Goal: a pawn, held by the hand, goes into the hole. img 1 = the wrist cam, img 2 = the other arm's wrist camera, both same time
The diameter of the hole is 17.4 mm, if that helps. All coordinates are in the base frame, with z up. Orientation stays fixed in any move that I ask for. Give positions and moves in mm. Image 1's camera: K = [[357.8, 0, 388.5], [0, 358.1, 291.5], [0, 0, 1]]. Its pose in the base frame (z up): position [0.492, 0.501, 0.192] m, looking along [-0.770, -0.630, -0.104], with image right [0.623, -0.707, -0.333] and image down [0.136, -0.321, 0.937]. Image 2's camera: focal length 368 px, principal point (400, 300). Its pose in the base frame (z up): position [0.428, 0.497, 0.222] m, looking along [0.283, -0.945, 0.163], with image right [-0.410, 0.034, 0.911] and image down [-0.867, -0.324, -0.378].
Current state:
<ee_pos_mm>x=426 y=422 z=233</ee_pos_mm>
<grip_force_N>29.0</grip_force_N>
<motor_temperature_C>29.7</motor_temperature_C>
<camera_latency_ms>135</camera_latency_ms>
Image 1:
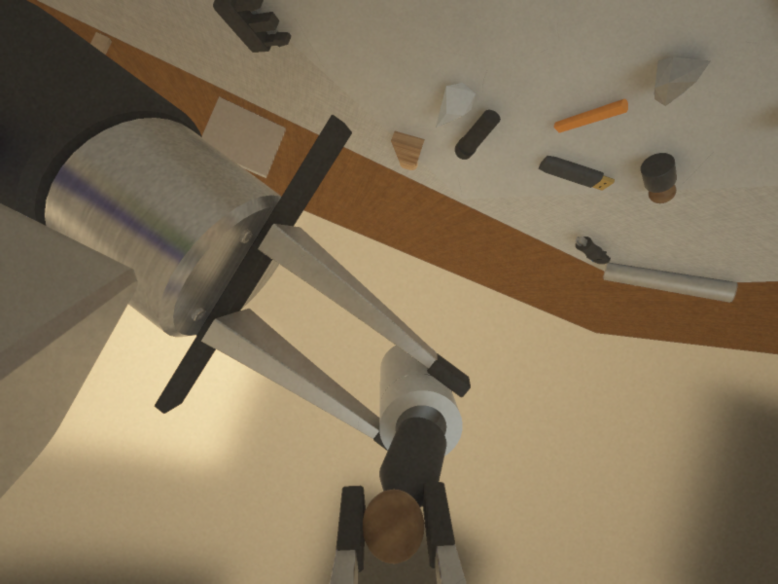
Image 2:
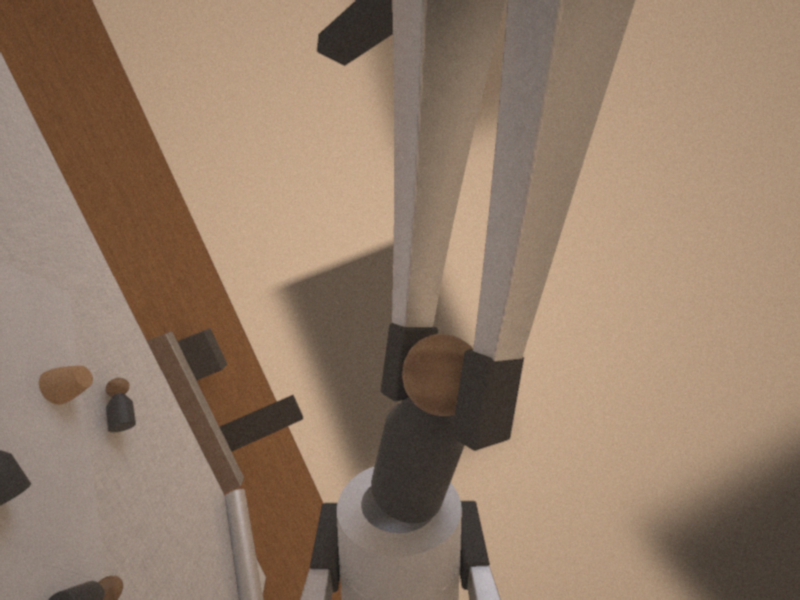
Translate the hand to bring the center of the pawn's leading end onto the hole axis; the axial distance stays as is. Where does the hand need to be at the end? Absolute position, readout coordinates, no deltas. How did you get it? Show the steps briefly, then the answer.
Now at x=426 y=422 z=233
Move by x=0 y=1 z=-2
x: 426 + 0 = 426
y: 422 + 1 = 423
z: 233 - 2 = 231
Answer: x=426 y=423 z=231
